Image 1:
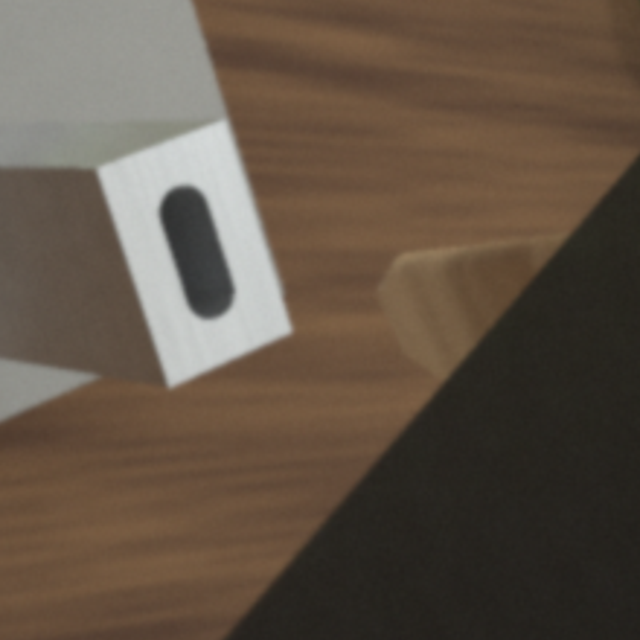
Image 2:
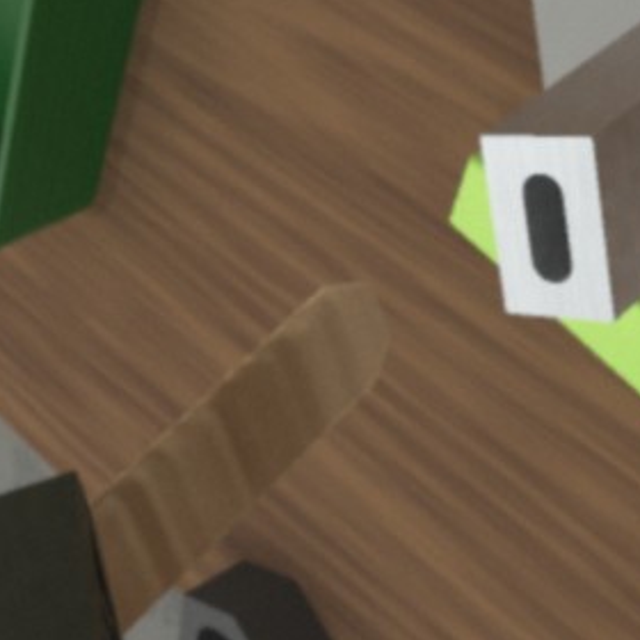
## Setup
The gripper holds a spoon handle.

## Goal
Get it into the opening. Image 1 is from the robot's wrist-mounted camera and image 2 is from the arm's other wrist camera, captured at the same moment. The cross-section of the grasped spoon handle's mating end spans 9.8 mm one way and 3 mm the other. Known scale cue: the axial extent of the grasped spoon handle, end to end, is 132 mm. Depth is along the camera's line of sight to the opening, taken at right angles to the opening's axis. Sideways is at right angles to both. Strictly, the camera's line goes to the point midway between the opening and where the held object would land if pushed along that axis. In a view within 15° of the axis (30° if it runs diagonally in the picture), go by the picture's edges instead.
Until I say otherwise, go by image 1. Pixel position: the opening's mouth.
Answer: [197, 252]
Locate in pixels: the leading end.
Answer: [401, 320]
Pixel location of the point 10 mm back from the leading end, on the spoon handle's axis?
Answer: [475, 314]
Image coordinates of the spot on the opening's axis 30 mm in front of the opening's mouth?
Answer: [401, 267]
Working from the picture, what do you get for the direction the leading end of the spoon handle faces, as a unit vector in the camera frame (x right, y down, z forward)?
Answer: [-0.63, 0.10, 0.77]
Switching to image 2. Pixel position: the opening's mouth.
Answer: [547, 229]
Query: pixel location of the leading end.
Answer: [373, 311]
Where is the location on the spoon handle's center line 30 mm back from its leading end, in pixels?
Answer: [159, 518]
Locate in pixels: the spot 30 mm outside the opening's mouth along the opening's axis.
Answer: [366, 372]
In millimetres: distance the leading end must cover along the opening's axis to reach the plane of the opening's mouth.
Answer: 27.1 mm
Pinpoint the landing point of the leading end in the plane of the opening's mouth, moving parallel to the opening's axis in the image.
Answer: [538, 186]
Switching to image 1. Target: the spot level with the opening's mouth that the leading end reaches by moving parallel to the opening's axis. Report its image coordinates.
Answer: [217, 300]
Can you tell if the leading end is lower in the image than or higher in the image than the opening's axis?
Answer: Lower
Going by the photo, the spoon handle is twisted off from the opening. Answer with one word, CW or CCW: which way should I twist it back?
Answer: CW
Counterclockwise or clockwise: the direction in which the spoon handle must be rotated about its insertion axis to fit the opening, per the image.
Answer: clockwise
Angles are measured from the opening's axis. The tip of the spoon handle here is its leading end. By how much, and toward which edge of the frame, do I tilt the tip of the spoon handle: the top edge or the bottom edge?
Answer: 5° toward the top edge
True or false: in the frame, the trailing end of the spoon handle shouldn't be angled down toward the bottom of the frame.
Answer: False
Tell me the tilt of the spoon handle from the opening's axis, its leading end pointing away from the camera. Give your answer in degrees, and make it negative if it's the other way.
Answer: 3
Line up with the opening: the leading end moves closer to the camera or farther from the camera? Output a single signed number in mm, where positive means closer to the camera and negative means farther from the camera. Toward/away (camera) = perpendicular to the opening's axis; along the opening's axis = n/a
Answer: 2.2
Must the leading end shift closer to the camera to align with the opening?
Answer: Yes
